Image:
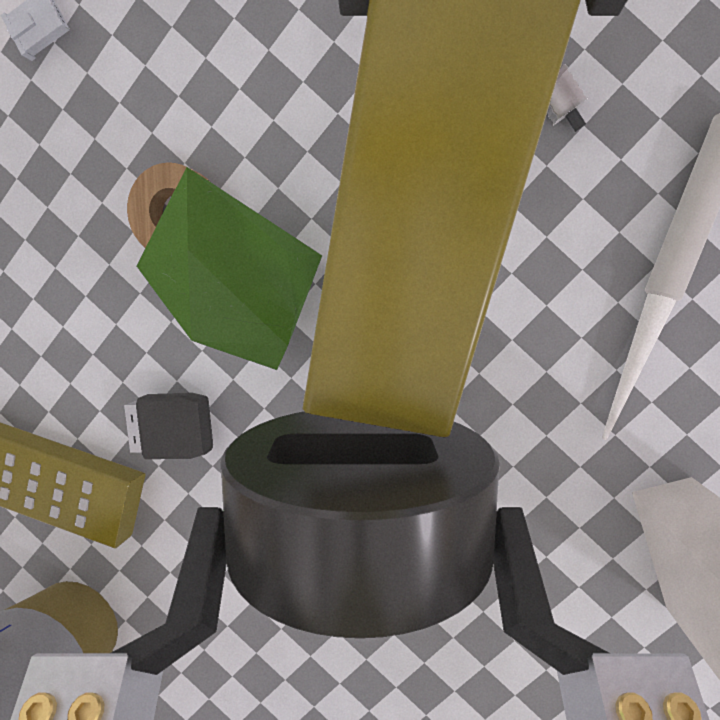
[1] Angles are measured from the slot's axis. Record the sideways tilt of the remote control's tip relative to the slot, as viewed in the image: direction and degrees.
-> Left, 11°

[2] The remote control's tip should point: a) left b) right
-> b

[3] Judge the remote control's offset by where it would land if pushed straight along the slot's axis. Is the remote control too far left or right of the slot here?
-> right

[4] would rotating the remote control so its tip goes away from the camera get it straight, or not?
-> no
